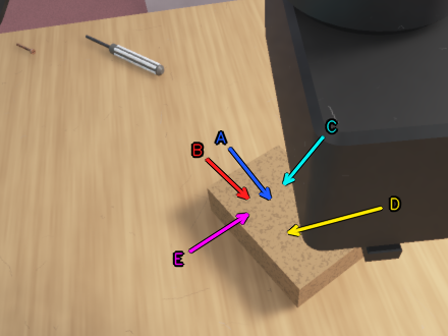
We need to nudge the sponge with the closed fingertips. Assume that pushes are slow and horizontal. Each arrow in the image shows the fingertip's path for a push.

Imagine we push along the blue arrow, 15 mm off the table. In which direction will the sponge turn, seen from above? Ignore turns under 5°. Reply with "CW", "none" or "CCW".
none
